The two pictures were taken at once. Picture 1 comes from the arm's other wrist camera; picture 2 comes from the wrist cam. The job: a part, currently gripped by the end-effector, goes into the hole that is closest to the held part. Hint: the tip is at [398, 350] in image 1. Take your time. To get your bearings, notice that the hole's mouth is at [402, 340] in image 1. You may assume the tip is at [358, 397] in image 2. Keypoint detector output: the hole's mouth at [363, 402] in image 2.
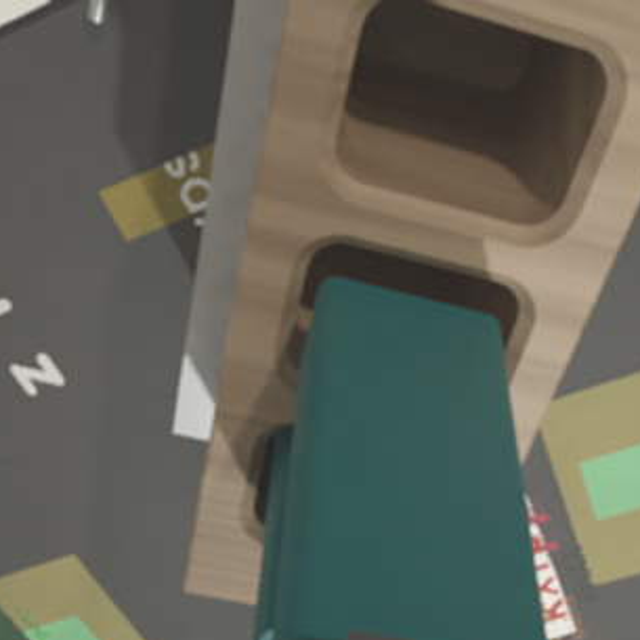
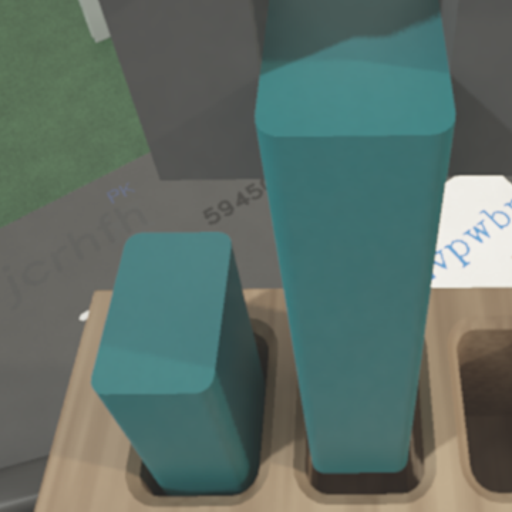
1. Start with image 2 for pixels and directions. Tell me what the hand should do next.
It's lined up and straight, so push it straight in.
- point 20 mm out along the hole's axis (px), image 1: [405, 424]
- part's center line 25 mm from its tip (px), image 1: [400, 460]
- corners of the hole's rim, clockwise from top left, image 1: [313, 241], [530, 296], [479, 426], [281, 381]
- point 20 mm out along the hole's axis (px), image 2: [364, 357]
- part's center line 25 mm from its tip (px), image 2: [358, 338]
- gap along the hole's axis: 1.2 mm
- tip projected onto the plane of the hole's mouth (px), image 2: [358, 400]
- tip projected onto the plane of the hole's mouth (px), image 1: [398, 346]
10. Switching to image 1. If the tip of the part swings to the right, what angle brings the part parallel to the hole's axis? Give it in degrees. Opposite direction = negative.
0
